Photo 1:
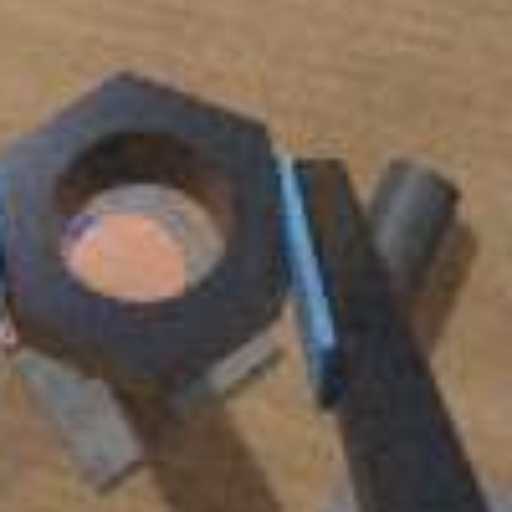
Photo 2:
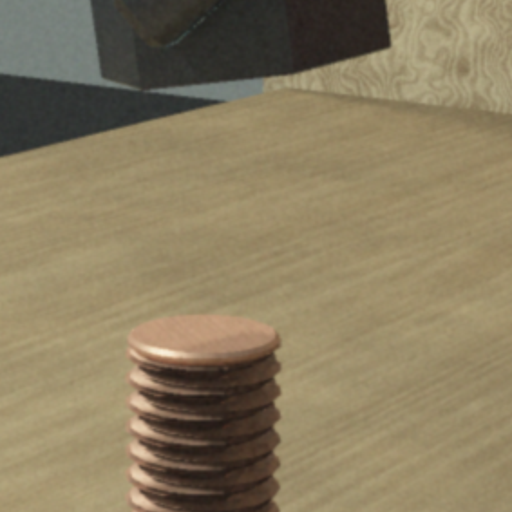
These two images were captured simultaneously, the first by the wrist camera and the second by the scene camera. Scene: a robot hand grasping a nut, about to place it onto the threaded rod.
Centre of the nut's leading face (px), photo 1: (142, 260)
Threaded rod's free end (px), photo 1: (127, 273)
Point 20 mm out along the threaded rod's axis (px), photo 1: (124, 248)
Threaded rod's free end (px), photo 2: (203, 333)
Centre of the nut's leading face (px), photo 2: (245, 64)
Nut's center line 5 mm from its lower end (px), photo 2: (239, 24)
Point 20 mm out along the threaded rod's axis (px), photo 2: (205, 177)
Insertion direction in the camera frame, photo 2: [-0.02, 0.98, 0.20]
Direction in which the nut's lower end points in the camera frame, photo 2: [0.13, 0.98, 0.17]
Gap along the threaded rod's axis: 34.2 mm
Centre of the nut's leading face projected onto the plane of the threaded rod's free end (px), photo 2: (242, 331)
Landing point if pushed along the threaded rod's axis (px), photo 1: (144, 300)
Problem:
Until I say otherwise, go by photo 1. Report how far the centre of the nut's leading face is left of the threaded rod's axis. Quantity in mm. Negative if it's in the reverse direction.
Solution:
-2.6
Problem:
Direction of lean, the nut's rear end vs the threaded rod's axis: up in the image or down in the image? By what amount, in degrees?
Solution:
Up, 9 degrees
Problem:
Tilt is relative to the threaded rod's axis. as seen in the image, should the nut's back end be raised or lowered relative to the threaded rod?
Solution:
it should be lowered.
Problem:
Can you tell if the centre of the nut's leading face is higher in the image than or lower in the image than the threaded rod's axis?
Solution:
Lower
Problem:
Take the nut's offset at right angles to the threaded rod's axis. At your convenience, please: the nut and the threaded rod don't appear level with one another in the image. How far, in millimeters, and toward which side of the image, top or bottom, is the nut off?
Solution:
Toward the bottom, 4.2 mm
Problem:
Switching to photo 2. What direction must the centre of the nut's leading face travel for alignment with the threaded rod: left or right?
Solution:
Left
